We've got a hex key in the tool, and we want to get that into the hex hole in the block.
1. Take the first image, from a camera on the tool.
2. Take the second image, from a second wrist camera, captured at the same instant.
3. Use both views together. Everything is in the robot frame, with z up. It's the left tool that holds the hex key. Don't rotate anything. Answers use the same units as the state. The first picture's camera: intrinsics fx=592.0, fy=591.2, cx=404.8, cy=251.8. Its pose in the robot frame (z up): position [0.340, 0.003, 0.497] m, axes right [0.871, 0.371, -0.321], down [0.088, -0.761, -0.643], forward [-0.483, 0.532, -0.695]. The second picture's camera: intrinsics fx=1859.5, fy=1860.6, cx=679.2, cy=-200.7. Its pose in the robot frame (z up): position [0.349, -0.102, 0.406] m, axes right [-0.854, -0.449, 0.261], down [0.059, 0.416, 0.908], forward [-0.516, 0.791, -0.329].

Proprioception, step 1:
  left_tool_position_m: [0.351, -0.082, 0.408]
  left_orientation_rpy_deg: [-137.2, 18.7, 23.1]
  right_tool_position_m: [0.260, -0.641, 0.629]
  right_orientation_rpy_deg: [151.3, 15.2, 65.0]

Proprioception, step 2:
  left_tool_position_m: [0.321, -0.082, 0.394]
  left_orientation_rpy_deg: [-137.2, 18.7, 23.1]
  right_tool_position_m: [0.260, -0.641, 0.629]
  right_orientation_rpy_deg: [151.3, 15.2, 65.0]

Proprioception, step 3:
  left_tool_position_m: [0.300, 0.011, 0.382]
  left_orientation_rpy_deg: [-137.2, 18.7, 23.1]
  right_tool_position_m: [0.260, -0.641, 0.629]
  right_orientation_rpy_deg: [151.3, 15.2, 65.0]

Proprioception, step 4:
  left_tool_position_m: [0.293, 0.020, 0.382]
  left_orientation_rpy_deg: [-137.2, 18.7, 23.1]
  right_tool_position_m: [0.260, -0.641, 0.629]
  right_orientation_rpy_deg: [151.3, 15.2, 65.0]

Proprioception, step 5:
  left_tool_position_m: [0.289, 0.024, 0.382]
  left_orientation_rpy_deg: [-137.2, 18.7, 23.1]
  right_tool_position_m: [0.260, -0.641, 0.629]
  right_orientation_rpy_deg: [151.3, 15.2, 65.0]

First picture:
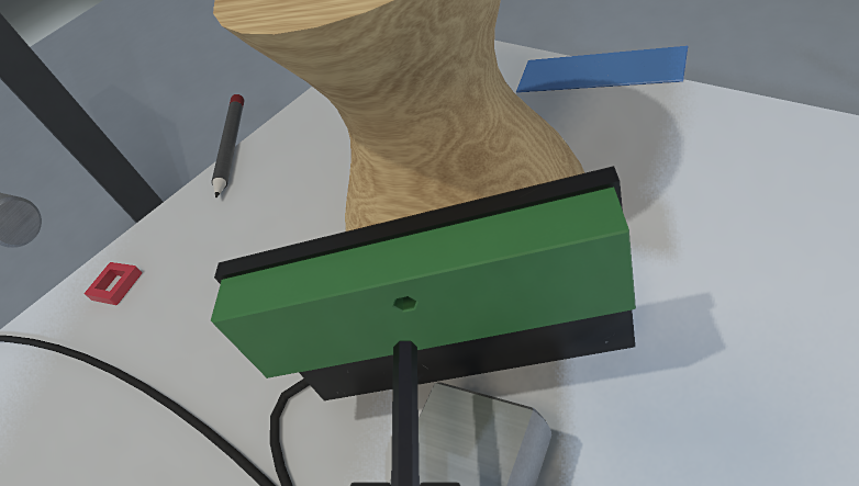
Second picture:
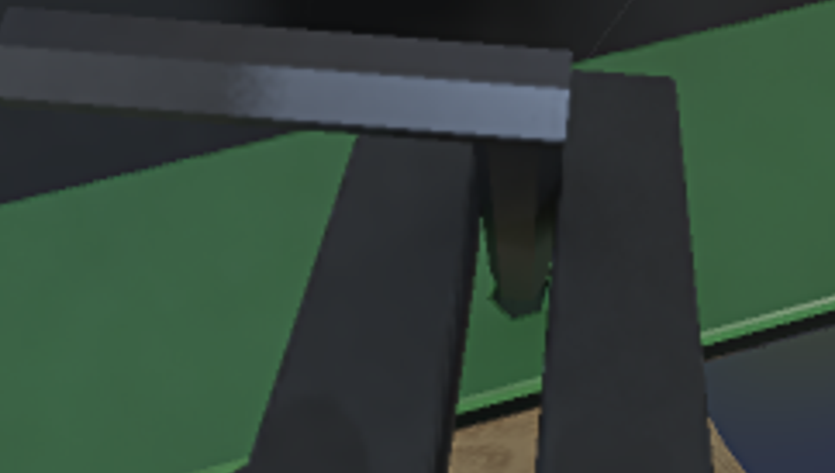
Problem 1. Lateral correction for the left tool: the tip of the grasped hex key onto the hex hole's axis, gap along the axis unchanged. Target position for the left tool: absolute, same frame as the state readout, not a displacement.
[0.289, 0.024, 0.382]
